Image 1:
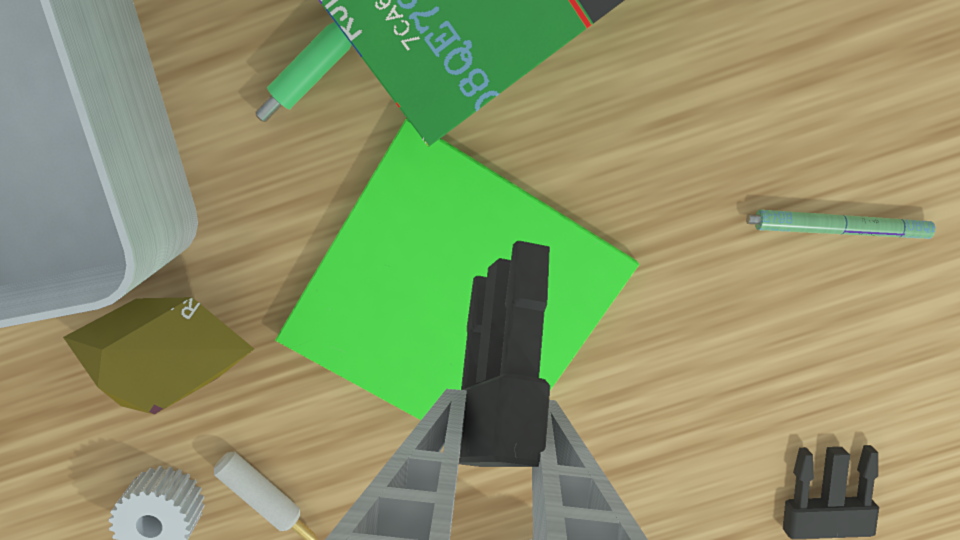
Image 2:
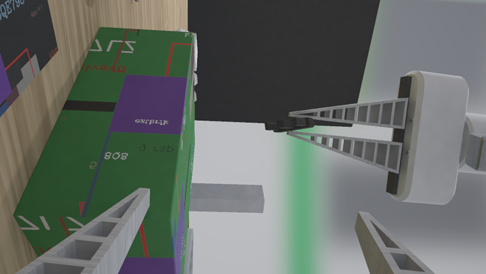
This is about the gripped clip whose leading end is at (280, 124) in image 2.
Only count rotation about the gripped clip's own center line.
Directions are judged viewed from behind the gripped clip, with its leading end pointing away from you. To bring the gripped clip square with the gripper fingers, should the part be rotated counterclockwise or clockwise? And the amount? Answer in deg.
15° counterclockwise
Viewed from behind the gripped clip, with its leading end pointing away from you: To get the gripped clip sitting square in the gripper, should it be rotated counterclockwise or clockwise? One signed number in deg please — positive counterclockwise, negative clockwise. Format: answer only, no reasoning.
+15
